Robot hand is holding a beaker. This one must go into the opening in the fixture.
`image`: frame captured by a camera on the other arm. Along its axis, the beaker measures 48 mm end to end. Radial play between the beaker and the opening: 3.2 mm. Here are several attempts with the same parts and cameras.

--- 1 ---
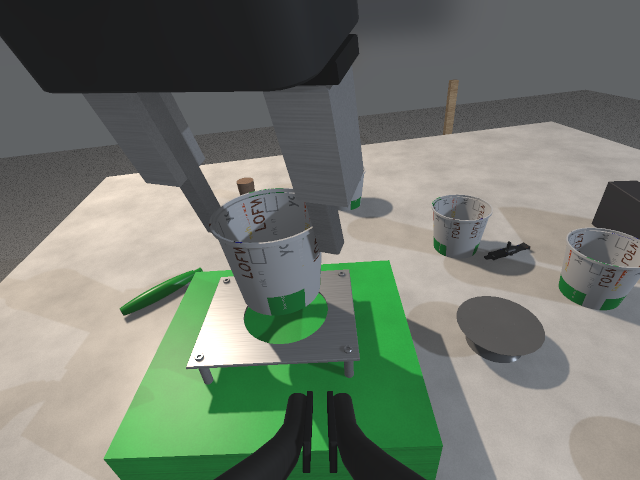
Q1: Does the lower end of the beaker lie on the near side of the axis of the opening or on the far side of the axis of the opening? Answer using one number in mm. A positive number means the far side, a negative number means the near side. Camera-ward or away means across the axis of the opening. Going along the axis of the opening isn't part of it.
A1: 0.0

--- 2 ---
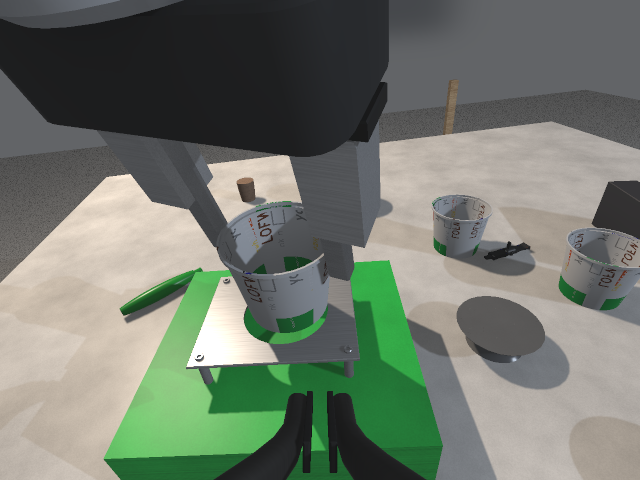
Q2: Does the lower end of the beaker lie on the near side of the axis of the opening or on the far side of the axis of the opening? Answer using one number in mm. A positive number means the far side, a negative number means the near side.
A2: -4.7

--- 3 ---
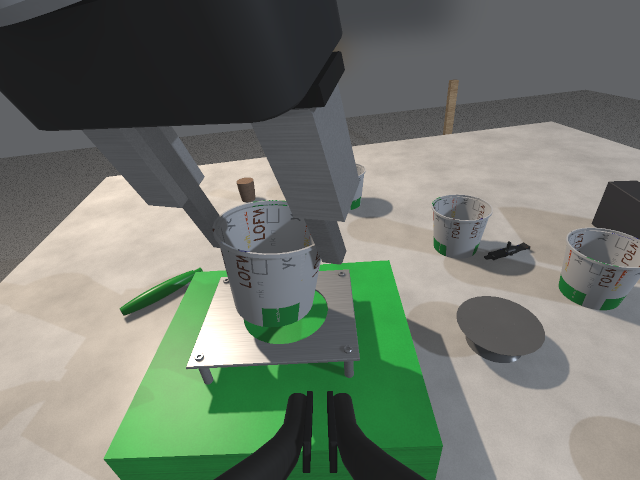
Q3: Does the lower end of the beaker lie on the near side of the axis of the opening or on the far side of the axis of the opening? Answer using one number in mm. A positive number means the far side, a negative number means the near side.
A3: -2.5

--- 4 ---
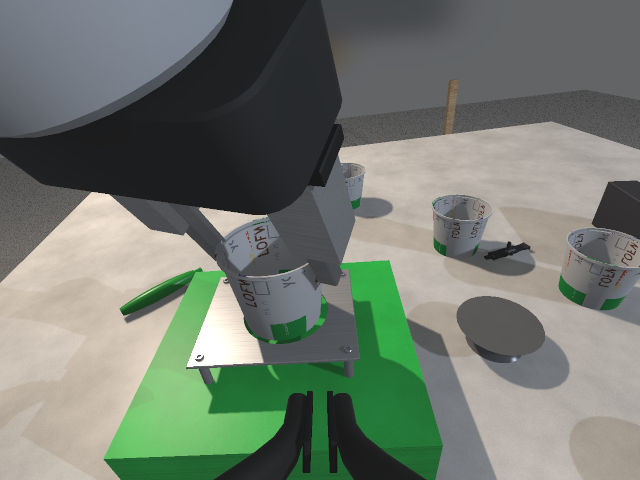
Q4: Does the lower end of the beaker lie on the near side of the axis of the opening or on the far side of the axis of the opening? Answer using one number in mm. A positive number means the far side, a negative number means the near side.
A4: -1.7

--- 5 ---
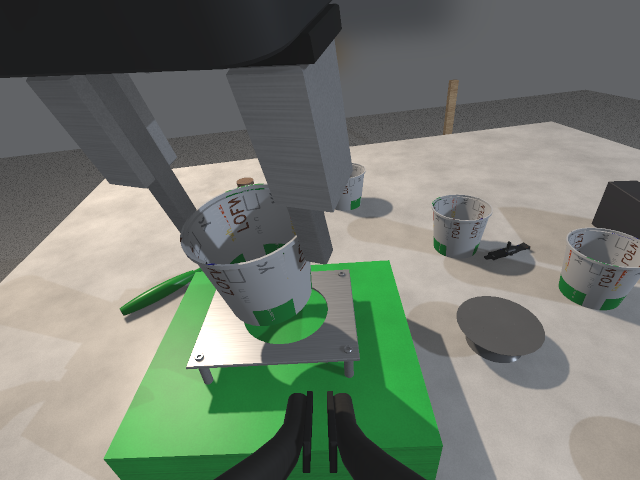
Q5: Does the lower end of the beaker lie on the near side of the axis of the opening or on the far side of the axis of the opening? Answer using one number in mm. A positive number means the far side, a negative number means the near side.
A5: -10.0

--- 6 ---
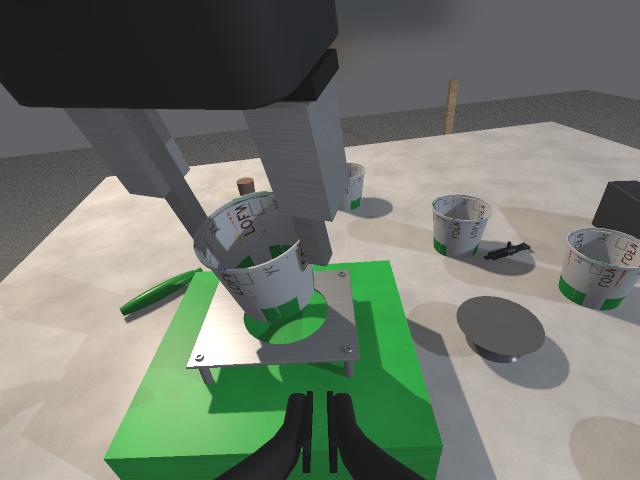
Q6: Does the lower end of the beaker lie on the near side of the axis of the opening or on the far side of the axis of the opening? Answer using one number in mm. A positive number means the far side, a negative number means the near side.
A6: 1.8
